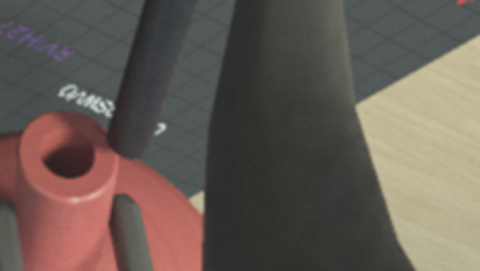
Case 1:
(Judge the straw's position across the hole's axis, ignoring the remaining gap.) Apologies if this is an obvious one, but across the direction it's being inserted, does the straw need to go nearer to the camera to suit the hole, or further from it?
nearer

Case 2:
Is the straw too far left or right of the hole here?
right

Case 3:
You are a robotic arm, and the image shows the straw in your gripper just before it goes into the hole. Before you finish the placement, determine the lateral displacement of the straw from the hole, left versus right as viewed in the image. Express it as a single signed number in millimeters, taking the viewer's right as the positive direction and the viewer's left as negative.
+7.2 mm

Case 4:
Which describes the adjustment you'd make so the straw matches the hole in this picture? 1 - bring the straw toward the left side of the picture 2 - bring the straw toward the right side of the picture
1

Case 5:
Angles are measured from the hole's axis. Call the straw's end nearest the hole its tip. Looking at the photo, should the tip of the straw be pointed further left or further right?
It should be pointed further right.

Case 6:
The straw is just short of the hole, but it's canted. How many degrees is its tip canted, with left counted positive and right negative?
+4°
